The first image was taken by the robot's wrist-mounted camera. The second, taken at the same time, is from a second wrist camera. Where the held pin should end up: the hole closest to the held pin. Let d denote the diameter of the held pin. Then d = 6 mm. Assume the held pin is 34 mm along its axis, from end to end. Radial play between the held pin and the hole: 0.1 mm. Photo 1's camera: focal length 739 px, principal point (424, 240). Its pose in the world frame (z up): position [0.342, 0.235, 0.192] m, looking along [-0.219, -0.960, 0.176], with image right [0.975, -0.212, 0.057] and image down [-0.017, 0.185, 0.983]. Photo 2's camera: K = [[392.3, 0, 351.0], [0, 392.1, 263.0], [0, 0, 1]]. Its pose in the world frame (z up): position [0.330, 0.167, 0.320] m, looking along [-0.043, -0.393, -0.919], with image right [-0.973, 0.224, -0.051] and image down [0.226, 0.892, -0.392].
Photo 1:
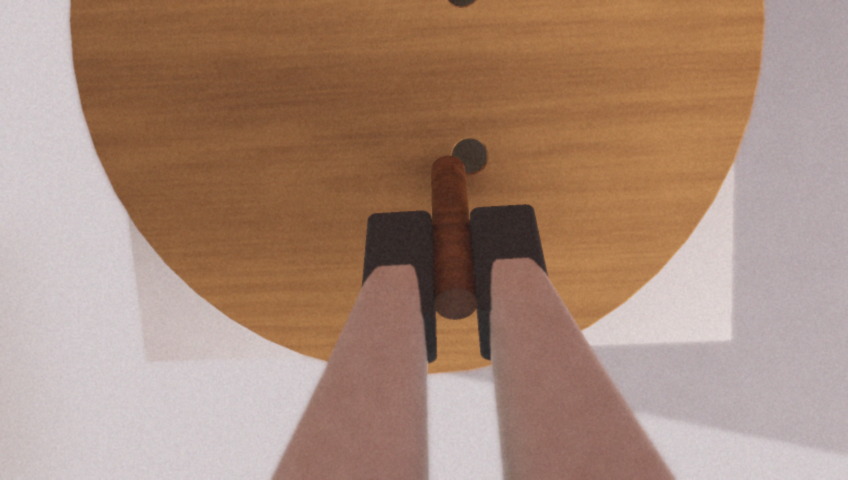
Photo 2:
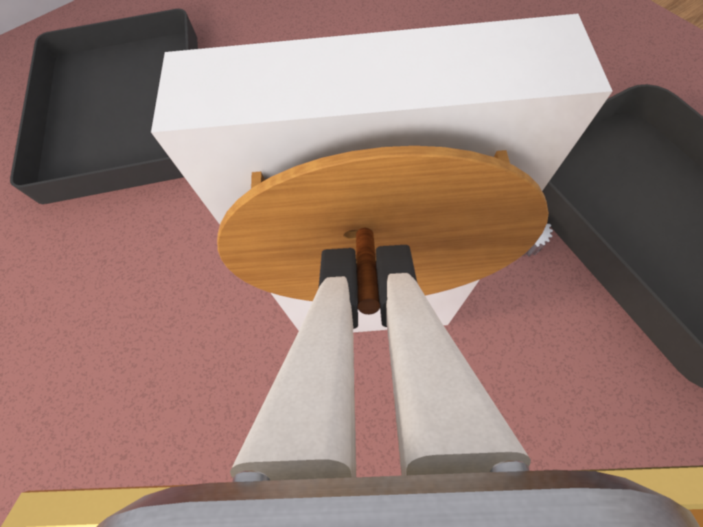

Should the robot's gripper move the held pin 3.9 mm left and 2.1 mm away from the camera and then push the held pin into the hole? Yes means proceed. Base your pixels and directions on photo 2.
No. Swing the held pin's tail end 28.3 degrees away from the camera, pivoting on its tip. Then make that move, and guide it straight in.

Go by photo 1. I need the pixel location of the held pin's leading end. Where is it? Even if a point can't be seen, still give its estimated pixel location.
(447, 170)

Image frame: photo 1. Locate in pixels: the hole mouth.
(469, 156)

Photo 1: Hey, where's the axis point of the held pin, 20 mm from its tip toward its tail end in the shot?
(452, 242)

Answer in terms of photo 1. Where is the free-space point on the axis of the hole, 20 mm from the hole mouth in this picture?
(470, 165)

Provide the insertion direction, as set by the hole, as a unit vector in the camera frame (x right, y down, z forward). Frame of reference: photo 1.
[0.05, -0.18, 0.98]

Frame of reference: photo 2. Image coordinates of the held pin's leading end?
(364, 235)

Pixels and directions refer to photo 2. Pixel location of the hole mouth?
(353, 234)

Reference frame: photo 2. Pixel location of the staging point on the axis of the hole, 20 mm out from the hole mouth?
(357, 290)

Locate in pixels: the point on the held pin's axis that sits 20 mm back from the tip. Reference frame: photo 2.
(366, 273)

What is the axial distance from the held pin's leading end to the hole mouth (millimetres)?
1.6 mm

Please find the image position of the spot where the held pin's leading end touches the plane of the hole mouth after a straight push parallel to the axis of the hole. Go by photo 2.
(364, 230)

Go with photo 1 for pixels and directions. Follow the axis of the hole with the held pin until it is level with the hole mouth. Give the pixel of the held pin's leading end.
(448, 169)

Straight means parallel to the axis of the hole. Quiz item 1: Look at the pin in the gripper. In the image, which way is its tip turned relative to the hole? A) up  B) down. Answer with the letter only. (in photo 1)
A

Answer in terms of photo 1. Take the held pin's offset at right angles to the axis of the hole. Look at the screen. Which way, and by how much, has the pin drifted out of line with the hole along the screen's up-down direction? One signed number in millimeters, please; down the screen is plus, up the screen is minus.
+2.3 mm

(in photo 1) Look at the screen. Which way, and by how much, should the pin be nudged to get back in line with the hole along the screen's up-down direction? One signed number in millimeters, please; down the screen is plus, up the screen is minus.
-2.3 mm

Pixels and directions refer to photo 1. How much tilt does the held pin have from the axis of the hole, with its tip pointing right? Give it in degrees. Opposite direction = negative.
-3.1
